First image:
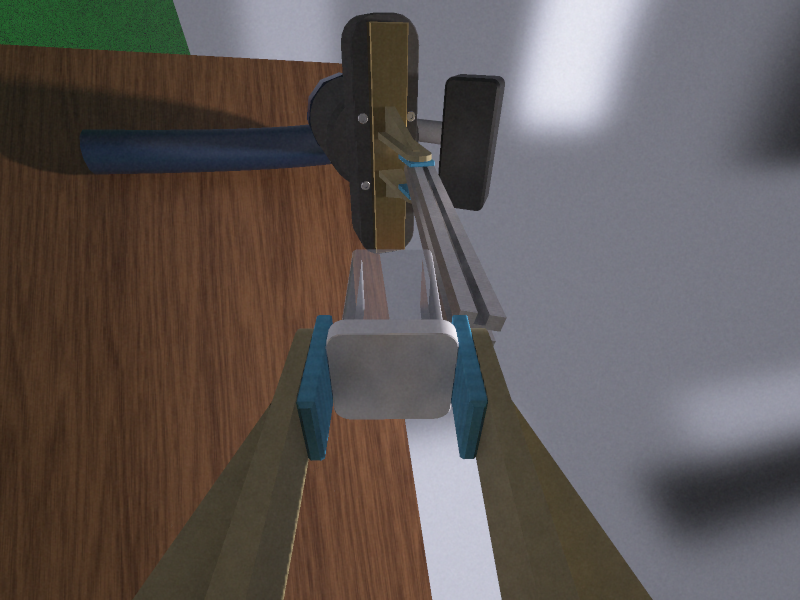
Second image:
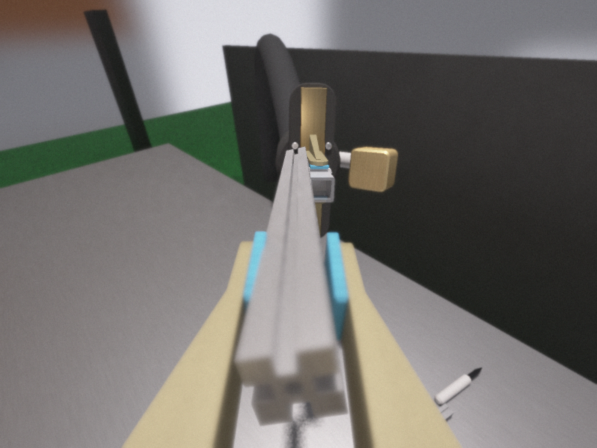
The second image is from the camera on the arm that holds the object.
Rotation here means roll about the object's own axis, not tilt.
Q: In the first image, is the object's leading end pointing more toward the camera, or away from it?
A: toward
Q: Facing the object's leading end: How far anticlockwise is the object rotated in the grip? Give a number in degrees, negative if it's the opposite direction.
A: -13
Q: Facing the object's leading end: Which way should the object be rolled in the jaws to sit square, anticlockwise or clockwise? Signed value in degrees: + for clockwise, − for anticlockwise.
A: -13
